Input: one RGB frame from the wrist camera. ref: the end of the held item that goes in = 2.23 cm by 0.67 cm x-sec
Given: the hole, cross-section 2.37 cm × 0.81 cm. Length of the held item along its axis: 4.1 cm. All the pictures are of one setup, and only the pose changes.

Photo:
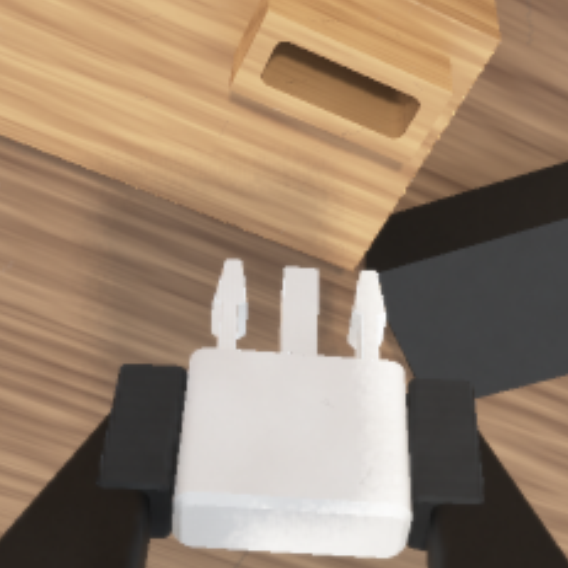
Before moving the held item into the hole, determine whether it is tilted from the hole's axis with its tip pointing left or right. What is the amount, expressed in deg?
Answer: left, 1°

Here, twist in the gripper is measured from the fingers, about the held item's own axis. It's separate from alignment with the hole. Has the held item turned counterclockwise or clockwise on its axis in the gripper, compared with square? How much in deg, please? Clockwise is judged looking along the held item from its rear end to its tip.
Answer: clockwise, 3°

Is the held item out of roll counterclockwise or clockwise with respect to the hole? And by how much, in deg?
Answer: counterclockwise, 20°

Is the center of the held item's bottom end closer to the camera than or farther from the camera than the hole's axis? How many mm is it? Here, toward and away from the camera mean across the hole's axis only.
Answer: farther, 9.3 mm

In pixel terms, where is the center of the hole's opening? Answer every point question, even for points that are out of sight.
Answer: (341, 91)

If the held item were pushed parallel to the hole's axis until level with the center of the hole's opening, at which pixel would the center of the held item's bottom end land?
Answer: (308, 142)

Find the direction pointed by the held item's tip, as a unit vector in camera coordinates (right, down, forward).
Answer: [-0.02, -0.69, 0.72]

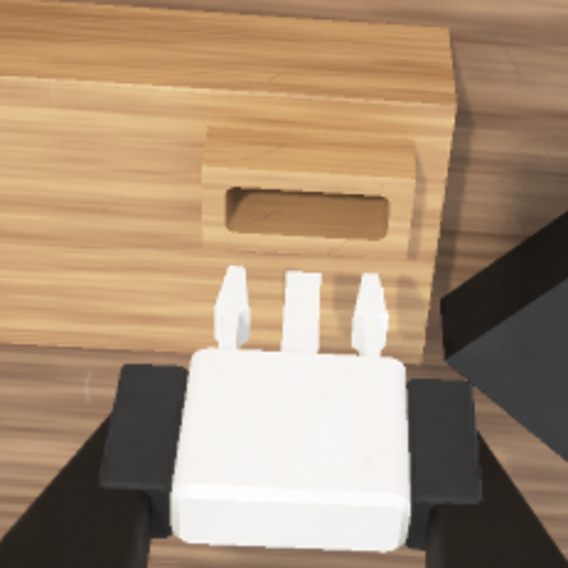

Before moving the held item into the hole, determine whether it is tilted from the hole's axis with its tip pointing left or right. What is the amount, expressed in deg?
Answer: 0°

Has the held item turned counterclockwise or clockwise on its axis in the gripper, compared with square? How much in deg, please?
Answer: 0°

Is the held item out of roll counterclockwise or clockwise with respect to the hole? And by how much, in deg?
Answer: 0°

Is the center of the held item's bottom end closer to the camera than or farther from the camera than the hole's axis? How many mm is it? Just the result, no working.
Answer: 0.0 mm

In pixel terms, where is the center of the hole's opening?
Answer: (307, 214)

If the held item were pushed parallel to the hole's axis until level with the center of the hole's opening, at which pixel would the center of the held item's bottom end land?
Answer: (307, 214)

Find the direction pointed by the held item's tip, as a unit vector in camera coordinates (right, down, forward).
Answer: [-0.01, -0.65, 0.76]

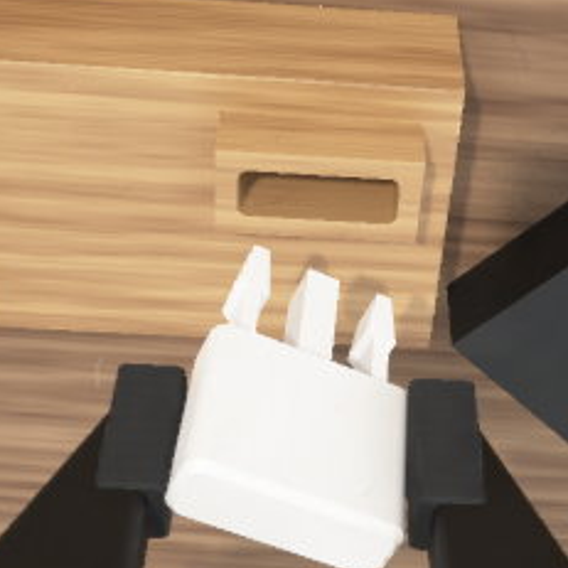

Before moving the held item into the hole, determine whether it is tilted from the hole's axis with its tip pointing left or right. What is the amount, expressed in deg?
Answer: right, 3°

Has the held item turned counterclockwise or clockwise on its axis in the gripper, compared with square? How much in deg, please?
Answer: clockwise, 21°

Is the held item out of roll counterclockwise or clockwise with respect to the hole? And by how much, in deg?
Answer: clockwise, 21°

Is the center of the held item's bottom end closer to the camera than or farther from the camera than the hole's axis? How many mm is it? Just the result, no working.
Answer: 0.0 mm

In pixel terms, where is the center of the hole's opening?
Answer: (318, 198)

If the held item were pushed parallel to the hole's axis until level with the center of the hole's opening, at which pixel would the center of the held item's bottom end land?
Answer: (318, 198)

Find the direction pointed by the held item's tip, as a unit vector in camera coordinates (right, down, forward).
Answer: [0.04, -0.65, 0.76]

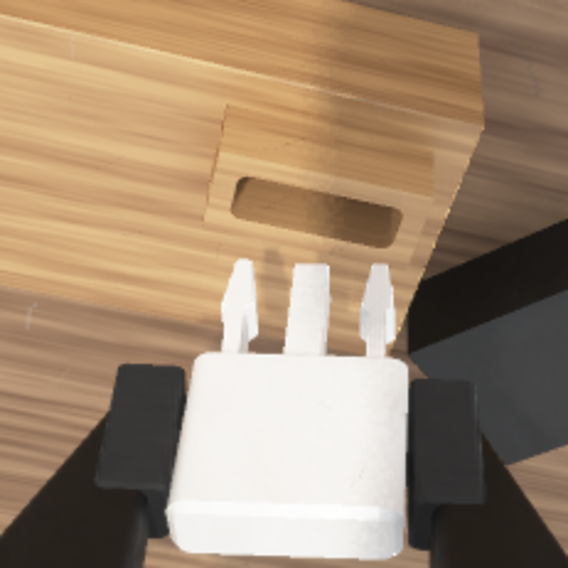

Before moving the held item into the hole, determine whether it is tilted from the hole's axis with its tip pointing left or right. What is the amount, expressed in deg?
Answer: right, 2°

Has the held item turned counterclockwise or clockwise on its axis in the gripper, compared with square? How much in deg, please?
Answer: counterclockwise, 5°

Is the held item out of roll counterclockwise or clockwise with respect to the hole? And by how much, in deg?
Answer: counterclockwise, 15°

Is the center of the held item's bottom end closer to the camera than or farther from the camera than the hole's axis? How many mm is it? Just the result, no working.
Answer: 0.0 mm

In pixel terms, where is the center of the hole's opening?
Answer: (316, 213)

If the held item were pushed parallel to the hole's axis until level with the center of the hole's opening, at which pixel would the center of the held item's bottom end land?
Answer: (317, 213)

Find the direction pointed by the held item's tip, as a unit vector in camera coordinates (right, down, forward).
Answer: [0.04, -0.72, 0.69]

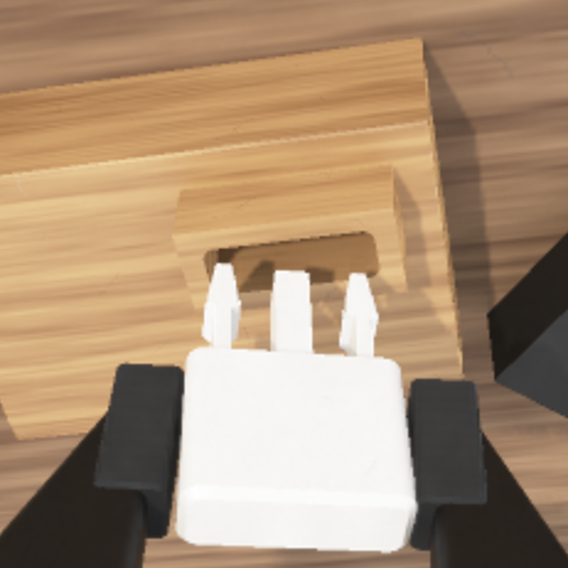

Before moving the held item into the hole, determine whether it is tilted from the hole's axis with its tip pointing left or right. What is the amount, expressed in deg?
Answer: left, 4°

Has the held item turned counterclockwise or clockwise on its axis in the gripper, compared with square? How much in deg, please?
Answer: clockwise, 4°

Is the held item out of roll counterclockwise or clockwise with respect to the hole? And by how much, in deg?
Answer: clockwise, 17°

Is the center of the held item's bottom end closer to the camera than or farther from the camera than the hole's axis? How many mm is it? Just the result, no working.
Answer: closer, 0.1 mm

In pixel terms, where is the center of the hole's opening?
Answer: (291, 263)

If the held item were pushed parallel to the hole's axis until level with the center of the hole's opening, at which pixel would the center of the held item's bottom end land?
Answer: (290, 263)

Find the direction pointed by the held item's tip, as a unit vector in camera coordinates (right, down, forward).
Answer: [-0.07, -0.66, 0.75]
